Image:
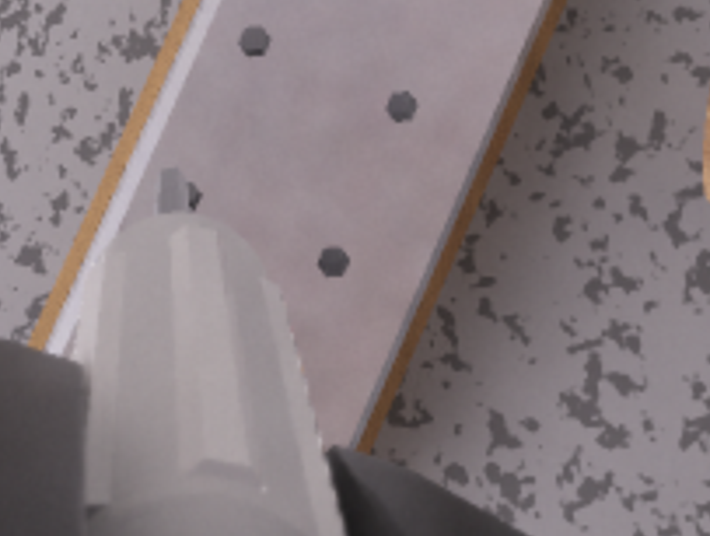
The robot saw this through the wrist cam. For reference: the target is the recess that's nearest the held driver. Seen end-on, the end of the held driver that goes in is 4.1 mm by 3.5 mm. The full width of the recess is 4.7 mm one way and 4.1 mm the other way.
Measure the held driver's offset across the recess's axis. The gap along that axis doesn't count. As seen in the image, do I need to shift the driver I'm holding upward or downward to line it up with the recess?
downward

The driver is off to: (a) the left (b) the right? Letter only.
a

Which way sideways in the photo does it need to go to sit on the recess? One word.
right
